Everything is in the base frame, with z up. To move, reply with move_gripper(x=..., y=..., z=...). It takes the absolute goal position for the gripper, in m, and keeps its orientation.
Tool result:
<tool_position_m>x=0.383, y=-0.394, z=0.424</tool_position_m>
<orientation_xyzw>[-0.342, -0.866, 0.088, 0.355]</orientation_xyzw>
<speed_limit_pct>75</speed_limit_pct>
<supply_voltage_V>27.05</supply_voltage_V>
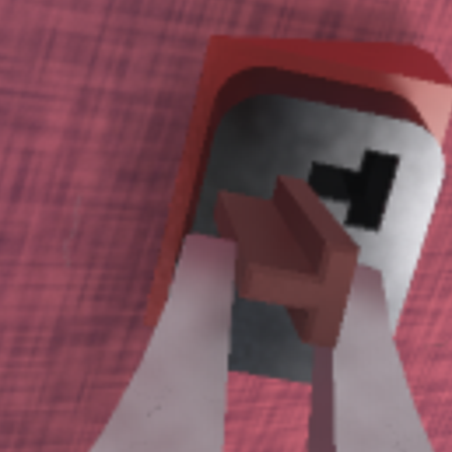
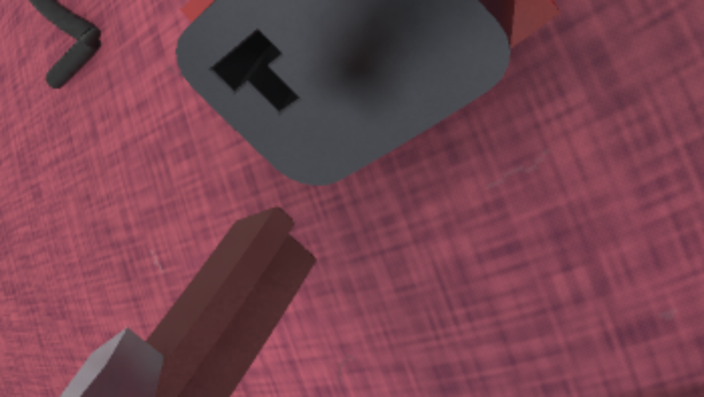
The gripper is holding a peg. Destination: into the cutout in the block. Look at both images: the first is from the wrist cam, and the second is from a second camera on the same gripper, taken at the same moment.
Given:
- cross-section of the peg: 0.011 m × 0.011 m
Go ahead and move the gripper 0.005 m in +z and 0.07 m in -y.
move_gripper(x=0.383, y=-0.464, z=0.429)
